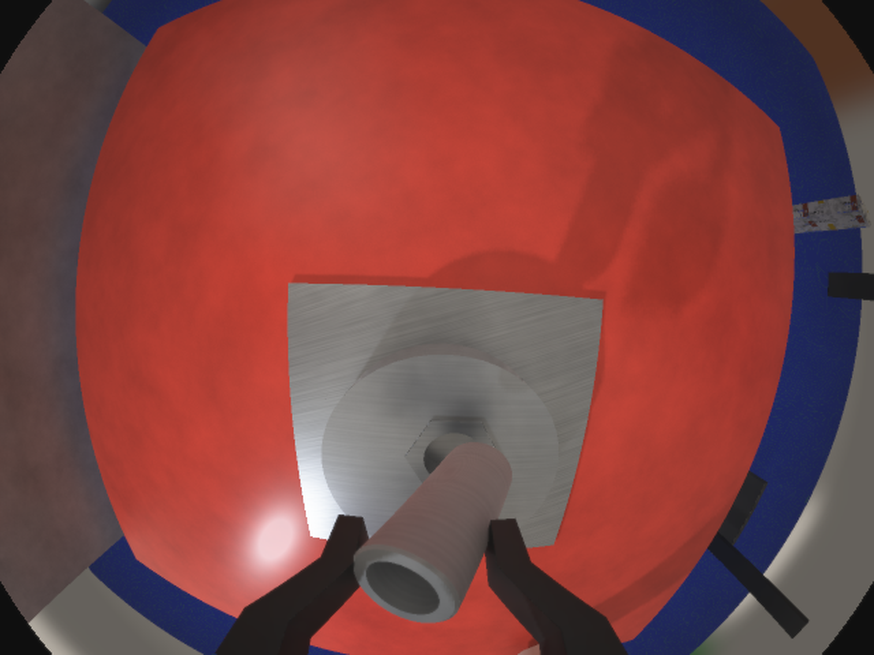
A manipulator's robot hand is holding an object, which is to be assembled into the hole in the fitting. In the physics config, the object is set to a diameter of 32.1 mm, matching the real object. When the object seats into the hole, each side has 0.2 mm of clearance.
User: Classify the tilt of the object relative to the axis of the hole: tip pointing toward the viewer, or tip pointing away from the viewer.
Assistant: Away

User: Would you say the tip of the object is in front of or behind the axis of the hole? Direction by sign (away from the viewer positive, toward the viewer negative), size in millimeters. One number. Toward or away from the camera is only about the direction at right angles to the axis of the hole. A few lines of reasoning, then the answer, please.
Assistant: Tip at [477, 473], hole at [453, 459]
Gap along the axis ≈ 29.3 mm
Pushed straight in, it lands at [470, 444]
Its miss has a component of 11.8 px toward the viewer
Scale that way ≈ 1.57 px/mm
Offset = 11.8 / 1.57 = 7.5 mm
Final answer: -7.5

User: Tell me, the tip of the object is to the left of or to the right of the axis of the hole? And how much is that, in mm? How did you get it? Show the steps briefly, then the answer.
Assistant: Tip at [477, 473], hole at [453, 459]
Gap along the axis ≈ 29.3 mm
Pushed straight in, it lands at [470, 444]
Its miss has a component of 19.4 px to the right
Scale that way ≈ 1.86 px/mm
Offset = 19.4 / 1.86 = 10.4 mm
Final answer: Right, 10.4 mm
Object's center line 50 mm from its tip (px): [435, 541]
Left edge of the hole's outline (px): [424, 463]
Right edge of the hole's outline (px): [482, 454]
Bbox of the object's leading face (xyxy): [444, 442, 512, 502]
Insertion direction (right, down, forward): [0.00, -0.11, 0.99]
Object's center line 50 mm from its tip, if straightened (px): [494, 553]
